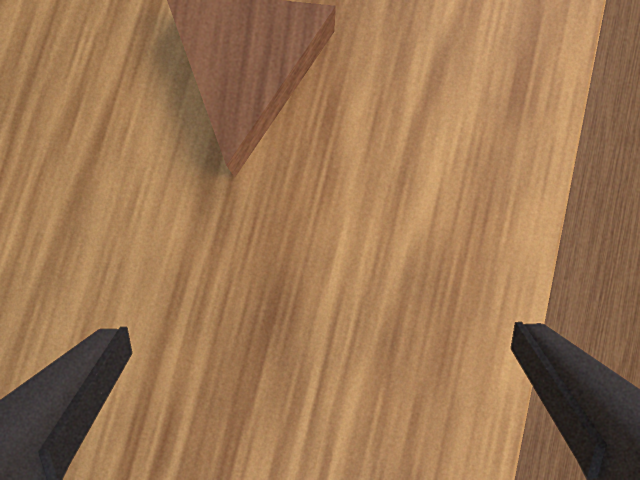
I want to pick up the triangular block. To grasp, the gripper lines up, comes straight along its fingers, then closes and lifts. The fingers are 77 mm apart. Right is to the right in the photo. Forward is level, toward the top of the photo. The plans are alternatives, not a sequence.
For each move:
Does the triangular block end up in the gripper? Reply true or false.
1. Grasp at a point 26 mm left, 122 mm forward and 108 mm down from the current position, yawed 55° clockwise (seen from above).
false
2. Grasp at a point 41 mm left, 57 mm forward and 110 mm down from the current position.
false
